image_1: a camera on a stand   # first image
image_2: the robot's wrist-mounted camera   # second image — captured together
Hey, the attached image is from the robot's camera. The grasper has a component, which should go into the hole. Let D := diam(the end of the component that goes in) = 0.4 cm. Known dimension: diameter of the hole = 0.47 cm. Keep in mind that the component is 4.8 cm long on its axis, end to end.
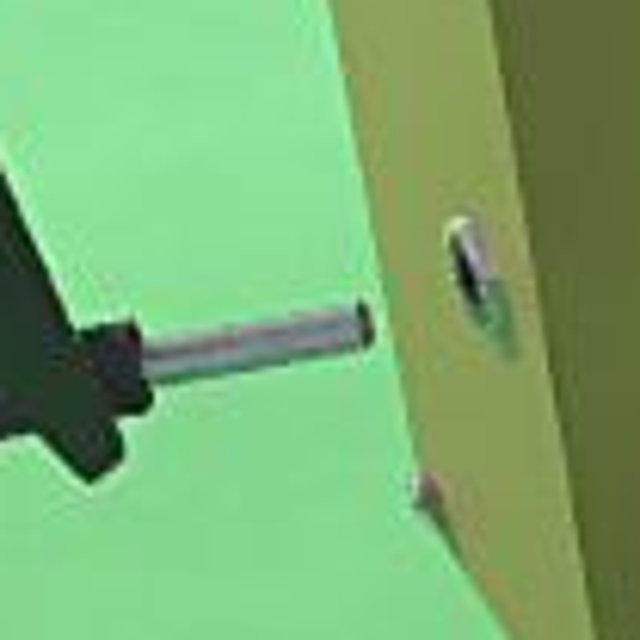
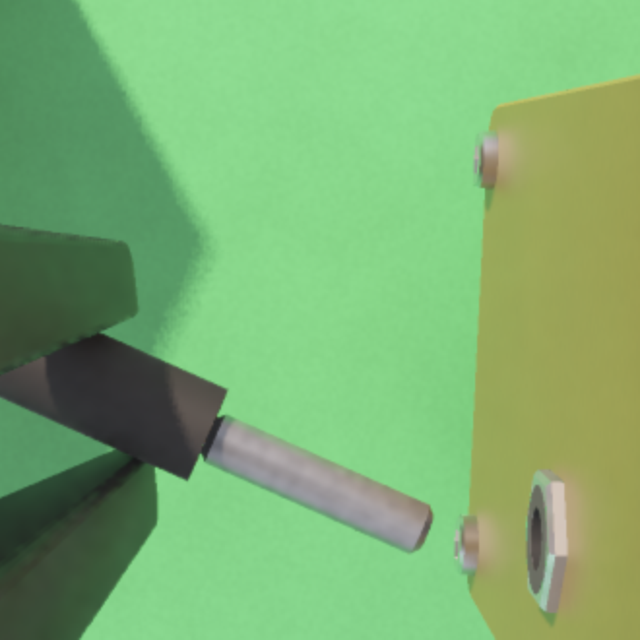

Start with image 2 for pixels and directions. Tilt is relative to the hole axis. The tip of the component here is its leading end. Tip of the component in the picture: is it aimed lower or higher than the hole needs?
lower

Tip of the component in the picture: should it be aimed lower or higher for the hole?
higher

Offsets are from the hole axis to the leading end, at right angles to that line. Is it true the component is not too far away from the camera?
No

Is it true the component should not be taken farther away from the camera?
Yes

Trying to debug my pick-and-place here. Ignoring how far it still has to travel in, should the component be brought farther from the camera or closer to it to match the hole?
Closer
